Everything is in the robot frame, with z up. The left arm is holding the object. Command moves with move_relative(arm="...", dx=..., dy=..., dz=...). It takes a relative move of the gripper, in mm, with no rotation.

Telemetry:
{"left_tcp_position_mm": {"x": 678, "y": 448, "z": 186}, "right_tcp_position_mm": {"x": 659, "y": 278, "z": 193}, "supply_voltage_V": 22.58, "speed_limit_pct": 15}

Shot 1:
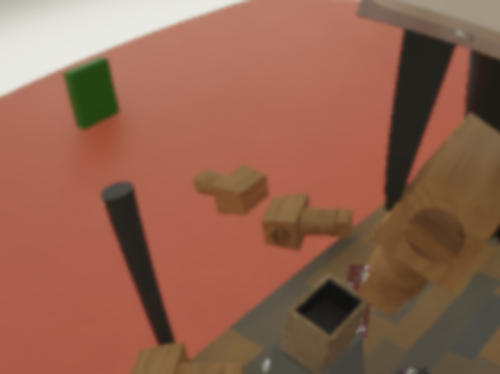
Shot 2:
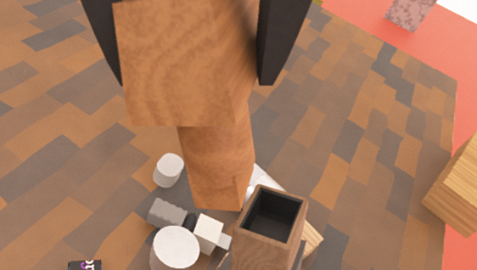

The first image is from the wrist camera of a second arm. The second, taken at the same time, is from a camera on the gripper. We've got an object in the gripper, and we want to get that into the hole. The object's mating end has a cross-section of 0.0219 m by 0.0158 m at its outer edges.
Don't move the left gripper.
move_relative(arm="left", dx=0, dy=0, dz=0)
